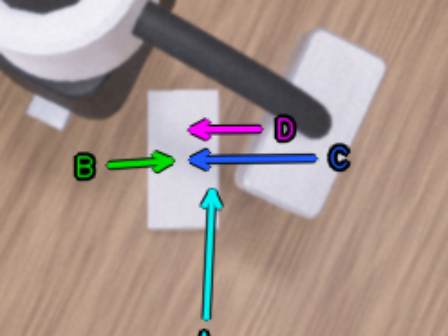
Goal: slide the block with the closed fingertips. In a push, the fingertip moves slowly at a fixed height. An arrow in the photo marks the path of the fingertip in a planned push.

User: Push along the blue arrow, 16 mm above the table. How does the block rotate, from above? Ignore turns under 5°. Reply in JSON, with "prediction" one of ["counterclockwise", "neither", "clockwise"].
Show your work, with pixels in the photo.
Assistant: The push goes from (313, 158) to (192, 159).
In the photo, it goes mostly left.
The center of mass is at (184, 161).
The push's line passes through the center of mass.
Pushing left, through the center of mass, slides it with almost no turn.
Answer: {"prediction": "neither"}
